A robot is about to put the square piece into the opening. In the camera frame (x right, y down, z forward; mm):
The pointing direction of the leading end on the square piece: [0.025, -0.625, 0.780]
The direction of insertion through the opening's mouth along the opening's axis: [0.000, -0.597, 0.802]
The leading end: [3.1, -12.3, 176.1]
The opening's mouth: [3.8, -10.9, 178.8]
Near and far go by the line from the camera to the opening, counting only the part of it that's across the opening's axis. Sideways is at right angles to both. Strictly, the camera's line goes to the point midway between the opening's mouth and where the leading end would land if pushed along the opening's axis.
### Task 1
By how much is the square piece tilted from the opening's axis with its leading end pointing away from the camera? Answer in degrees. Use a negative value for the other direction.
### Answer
-2
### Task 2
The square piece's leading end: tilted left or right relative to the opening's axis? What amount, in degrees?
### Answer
1° right
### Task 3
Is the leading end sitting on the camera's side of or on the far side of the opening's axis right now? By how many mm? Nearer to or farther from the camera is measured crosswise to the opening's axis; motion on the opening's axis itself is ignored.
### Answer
2.8 mm to the camera's side
